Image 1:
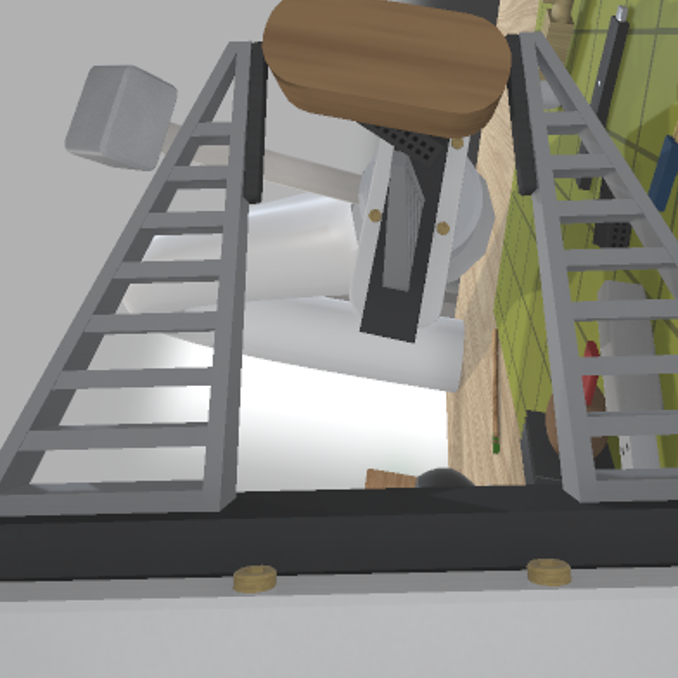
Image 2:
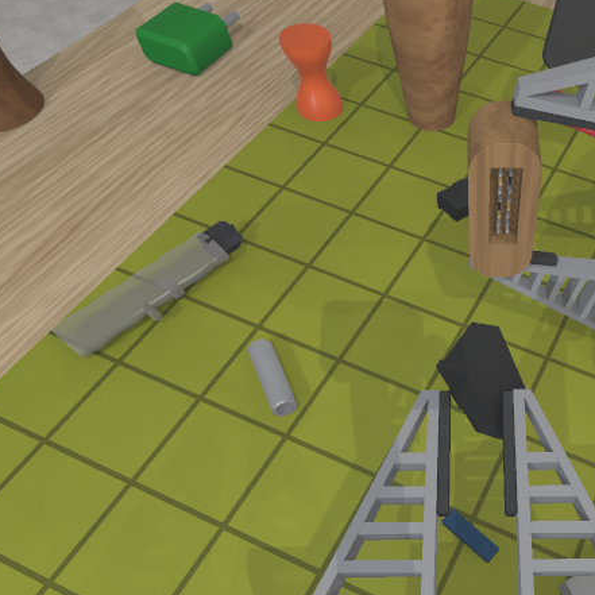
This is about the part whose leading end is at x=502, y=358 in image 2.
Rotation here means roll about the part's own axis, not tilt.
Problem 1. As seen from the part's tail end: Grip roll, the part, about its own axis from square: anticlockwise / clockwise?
Anticlockwise
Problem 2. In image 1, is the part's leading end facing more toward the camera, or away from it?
Toward
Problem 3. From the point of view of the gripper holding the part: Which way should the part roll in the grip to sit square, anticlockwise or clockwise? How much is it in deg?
Clockwise, 24°
